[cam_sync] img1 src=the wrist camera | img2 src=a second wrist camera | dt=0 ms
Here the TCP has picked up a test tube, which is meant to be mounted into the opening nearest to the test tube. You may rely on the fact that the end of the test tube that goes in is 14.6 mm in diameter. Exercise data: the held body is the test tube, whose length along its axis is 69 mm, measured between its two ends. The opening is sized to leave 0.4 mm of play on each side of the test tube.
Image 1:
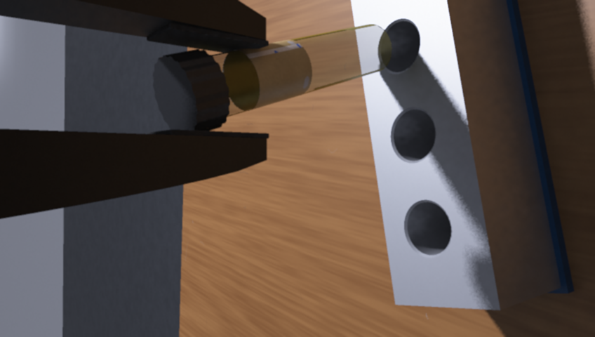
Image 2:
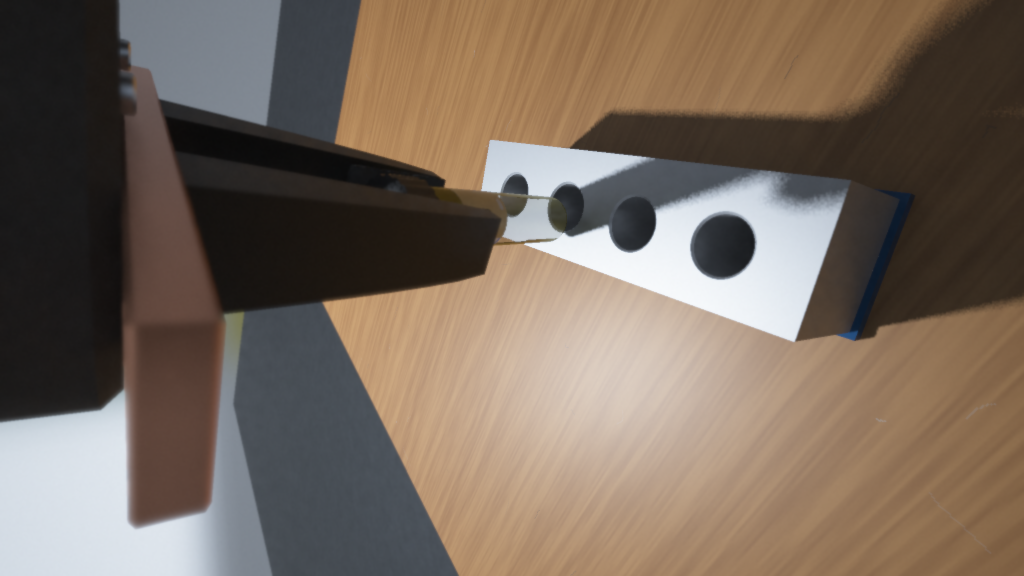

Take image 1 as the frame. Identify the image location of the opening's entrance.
x=398, y=46

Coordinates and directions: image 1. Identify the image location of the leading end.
x=374, y=48

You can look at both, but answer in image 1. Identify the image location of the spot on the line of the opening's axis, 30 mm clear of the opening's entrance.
x=324, y=30

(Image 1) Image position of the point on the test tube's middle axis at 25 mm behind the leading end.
x=316, y=62

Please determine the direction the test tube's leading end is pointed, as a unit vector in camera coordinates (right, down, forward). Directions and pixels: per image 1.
[0.73, -0.31, 0.61]

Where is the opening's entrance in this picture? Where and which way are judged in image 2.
x=565, y=207

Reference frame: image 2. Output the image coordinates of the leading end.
x=548, y=219

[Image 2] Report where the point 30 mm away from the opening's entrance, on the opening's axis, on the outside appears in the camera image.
x=492, y=196

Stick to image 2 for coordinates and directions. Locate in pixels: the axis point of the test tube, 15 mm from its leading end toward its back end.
x=523, y=219

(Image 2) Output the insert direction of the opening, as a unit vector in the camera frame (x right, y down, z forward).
[0.79, -0.01, 0.62]

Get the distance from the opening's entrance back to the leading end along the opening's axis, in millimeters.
6

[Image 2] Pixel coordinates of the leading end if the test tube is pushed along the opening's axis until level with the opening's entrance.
x=561, y=221

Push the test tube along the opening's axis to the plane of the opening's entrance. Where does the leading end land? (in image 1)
x=386, y=50

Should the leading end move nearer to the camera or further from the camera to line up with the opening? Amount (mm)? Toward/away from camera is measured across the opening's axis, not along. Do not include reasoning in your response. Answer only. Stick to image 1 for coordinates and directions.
4 mm nearer

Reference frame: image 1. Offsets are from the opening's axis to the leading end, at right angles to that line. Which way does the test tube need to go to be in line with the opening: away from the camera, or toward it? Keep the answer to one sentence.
It needs to go toward the camera.

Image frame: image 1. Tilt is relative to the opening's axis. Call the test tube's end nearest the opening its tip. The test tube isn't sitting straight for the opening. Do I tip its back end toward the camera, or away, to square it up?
Away

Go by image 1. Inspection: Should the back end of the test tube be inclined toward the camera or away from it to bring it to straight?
The back end should be inclined 8° away from the camera.

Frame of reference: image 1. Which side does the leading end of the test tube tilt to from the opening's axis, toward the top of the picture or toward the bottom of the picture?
Up
